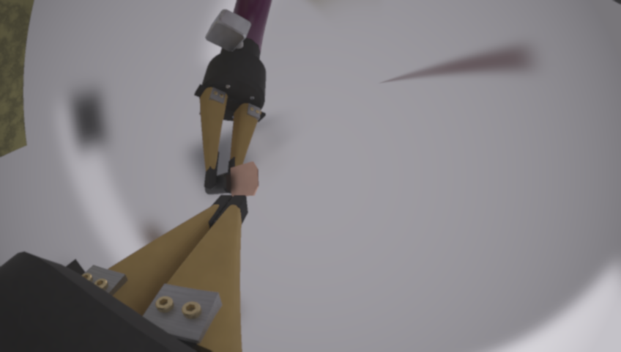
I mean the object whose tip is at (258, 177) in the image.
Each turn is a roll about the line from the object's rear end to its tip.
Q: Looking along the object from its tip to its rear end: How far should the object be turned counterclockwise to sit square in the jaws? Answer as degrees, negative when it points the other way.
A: -13
